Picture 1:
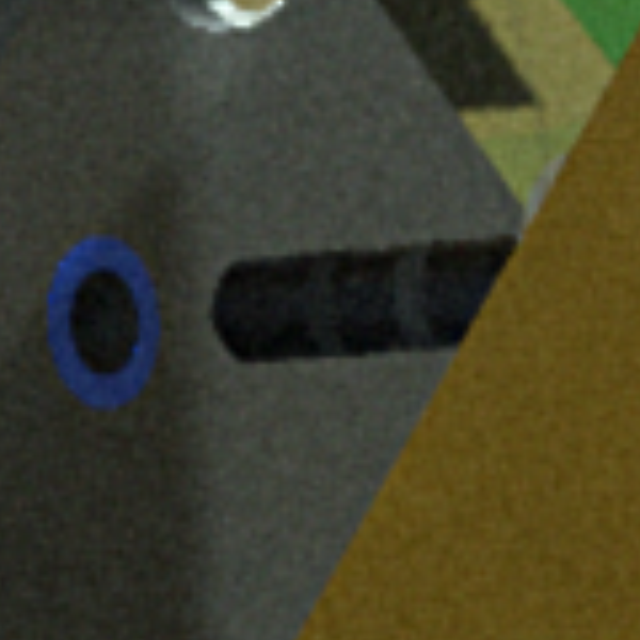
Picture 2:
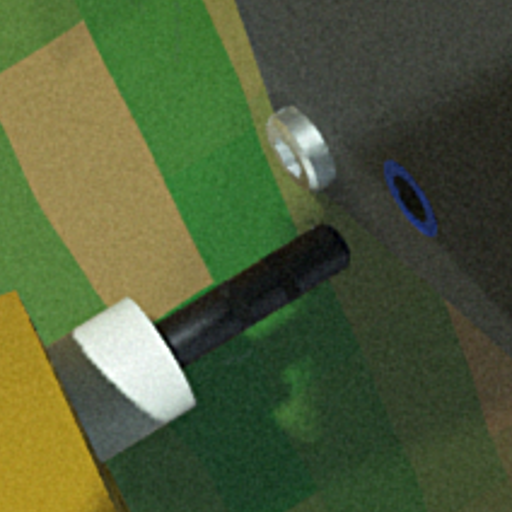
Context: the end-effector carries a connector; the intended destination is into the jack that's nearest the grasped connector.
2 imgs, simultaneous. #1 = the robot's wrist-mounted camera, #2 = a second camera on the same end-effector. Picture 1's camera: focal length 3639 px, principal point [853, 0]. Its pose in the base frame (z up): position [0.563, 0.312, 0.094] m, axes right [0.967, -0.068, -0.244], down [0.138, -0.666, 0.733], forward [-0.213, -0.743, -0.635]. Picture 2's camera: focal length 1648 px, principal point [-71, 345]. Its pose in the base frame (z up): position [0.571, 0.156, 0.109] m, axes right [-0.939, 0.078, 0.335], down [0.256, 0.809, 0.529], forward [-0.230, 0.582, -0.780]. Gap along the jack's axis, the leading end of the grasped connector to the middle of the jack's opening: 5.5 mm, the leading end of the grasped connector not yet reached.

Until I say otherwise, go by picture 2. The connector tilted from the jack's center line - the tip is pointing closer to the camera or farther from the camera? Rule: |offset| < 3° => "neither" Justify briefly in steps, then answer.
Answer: If it were straight, the connector would be seen about 75° from end-on
It's seen about 76° from end-on
Its back end leans 76 - 75 = 1° farther from the camera, so its tip points closer to the camera
=> neither
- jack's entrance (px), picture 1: [103, 322]
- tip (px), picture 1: [233, 312]
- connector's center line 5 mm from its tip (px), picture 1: [356, 302]
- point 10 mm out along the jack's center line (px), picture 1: [344, 304]
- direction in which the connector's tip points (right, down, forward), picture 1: [-0.88, 0.11, 0.46]
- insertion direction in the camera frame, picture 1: [-0.88, 0.10, 0.46]
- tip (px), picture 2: [340, 241]
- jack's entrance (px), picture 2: [410, 198]
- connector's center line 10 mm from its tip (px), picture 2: [211, 320]
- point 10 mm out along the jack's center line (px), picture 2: [282, 276]
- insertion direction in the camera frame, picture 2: [0.85, -0.52, 0.01]
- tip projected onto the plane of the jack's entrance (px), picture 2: [410, 198]
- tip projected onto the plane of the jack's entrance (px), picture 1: [103, 322]
